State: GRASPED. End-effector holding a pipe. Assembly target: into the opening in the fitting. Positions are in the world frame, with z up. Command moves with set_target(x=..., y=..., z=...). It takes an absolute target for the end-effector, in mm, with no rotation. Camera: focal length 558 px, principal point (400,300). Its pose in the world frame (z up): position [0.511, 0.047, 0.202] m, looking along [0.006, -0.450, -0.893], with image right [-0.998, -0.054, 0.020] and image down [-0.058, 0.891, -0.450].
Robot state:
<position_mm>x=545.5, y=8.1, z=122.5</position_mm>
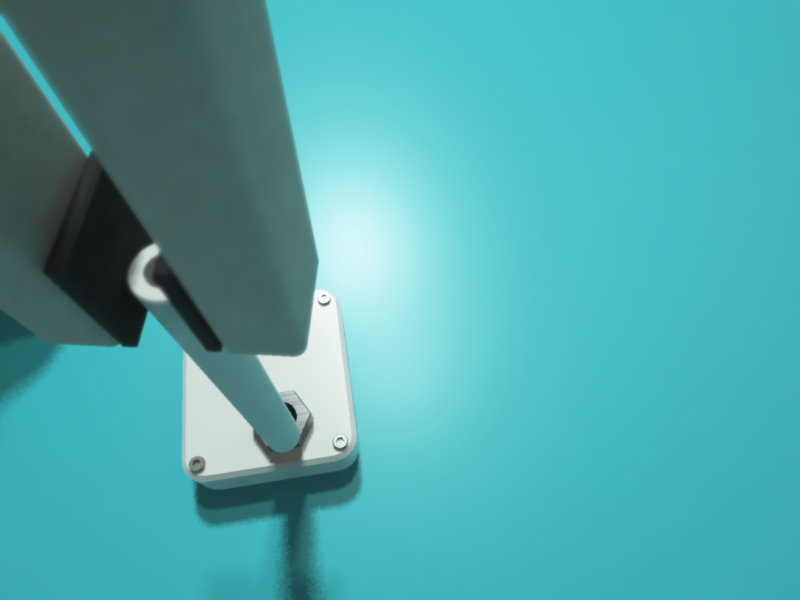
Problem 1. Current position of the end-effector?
x=545.5, y=8.1, z=122.5

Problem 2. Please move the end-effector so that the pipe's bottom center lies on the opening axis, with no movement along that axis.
set_target(x=548.3, y=1.4, z=122.5)

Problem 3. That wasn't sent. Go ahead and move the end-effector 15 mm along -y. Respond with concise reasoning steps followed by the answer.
Now at x=545.5, y=8.1, z=122.5
Move by x=0.0, y=-15.0, z=0.0
x: 545.5 + 0.0 = 545.5
y: 8.1 - 15.0 = -6.9
z: 122.5 + 0.0 = 122.5
So: set_target(x=545.5, y=-6.9, z=122.5)
